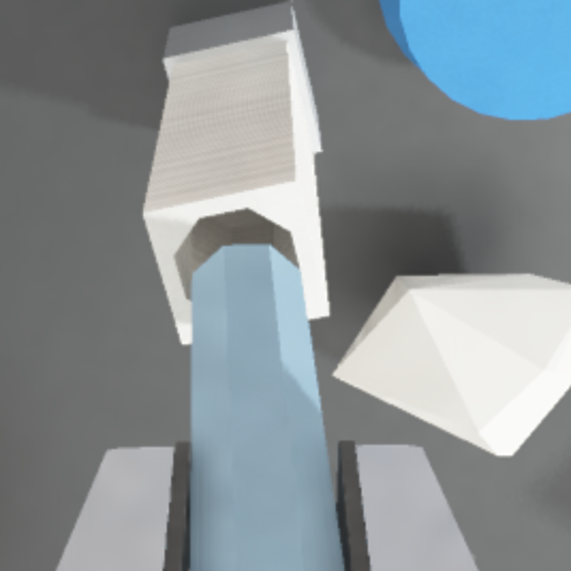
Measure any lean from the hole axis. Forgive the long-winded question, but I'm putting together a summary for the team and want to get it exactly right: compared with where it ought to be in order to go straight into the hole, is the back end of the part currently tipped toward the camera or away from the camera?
Away
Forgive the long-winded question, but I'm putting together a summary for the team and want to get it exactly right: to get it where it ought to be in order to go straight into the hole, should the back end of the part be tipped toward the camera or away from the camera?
Toward
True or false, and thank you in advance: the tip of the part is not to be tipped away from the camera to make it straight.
False
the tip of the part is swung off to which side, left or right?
left
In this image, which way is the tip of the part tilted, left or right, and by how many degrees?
Left, 3 degrees
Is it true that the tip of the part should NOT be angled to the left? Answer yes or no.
yes
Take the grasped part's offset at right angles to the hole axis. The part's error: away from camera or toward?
Away from the camera.
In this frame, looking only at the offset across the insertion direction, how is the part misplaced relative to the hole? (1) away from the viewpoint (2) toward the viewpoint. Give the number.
1
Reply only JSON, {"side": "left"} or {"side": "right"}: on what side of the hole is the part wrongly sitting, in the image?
{"side": "right"}
